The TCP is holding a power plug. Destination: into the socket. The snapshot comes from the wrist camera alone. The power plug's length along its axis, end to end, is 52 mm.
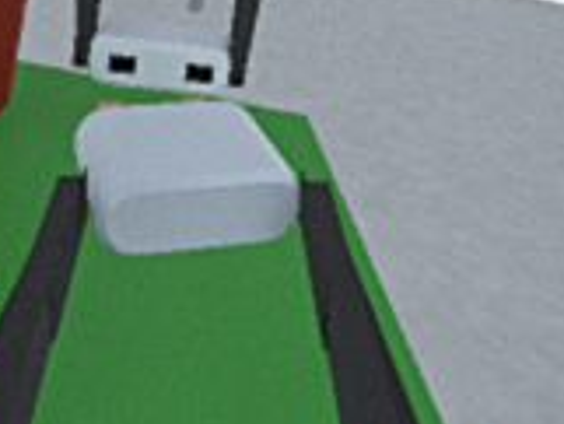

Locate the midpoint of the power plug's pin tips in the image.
x=149, y=105
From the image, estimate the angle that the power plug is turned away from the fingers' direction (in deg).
16
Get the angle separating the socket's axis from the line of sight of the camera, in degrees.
22
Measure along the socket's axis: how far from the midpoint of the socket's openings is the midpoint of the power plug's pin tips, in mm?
Unclear at this size: roughly 15 to 38 mm. A closer look would help.
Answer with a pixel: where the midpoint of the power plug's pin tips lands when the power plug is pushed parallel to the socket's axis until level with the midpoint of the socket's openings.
x=154, y=75
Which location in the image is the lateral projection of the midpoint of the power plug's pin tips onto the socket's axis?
x=156, y=98
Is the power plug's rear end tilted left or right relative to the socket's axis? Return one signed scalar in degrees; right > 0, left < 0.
16
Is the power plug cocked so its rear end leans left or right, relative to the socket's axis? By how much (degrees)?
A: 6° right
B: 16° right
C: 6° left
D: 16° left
B
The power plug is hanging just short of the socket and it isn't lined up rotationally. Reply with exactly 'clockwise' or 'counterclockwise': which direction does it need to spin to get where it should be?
clockwise
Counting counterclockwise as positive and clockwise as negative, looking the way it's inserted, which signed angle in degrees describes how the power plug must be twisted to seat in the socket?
-4°
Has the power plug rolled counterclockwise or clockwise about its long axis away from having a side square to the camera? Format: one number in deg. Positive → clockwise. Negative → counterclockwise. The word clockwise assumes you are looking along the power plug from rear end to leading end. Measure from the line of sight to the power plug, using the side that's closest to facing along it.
26
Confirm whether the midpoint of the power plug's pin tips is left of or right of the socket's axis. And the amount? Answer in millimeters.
1.4 mm left
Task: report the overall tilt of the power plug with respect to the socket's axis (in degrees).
16
